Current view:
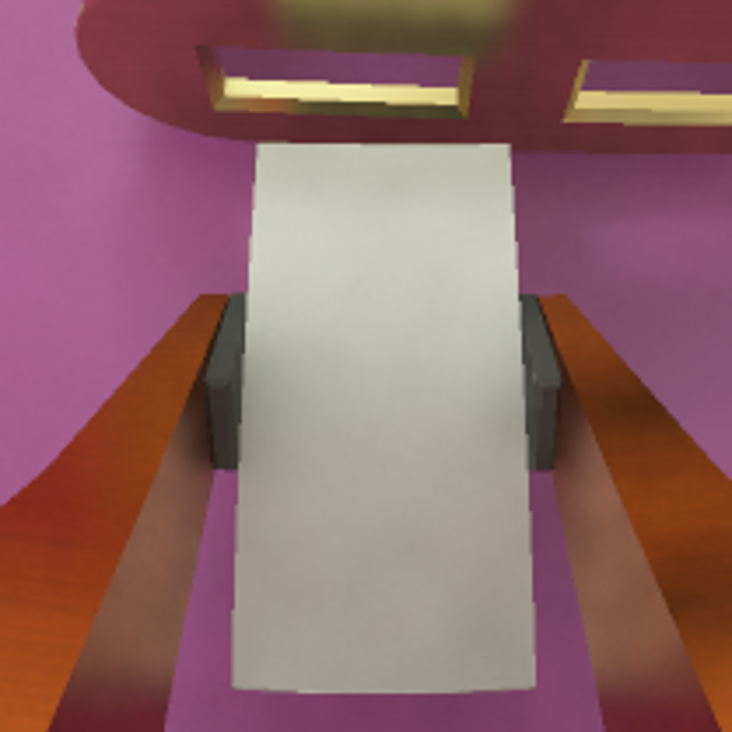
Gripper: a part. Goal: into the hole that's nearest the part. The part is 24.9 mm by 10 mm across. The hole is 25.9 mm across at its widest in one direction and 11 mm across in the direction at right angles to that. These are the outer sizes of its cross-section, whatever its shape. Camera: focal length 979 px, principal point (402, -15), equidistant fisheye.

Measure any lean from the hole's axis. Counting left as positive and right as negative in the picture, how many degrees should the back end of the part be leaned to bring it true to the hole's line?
2.2°
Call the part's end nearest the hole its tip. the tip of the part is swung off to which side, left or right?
left
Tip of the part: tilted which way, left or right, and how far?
2.2° to the left
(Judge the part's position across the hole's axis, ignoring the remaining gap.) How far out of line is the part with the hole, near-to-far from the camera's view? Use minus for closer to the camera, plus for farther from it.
+1.8 mm
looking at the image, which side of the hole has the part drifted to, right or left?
right
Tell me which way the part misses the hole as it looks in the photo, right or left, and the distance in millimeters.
Right, 5.4 millimeters
